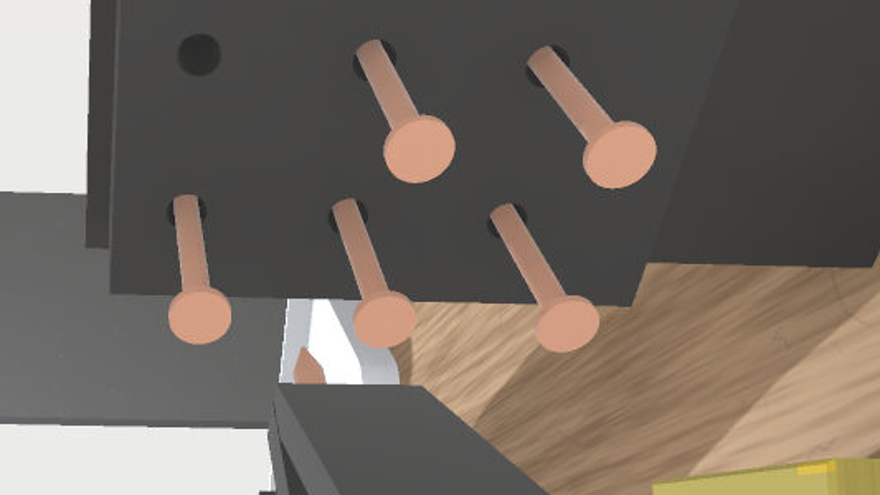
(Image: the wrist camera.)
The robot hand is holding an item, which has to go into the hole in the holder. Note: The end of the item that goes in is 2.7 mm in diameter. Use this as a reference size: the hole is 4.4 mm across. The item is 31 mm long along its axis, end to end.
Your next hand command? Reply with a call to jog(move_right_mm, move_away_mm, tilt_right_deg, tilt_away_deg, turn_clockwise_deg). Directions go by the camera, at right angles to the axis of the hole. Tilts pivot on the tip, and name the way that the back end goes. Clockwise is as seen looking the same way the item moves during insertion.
jog(-3.6, -18.1, 1, 3, 0)
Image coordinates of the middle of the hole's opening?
(199, 55)
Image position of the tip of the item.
(303, 348)
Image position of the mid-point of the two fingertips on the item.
(333, 464)
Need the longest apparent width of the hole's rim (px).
45
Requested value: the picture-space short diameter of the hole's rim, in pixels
42
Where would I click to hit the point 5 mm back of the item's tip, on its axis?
(309, 379)
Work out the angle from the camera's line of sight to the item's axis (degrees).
33
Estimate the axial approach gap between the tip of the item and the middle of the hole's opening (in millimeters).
27
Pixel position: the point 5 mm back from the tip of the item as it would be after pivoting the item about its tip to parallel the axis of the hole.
(311, 381)
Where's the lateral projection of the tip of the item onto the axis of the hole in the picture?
(222, 180)
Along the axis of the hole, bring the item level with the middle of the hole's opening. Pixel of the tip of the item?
(267, 204)
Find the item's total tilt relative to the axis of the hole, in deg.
3
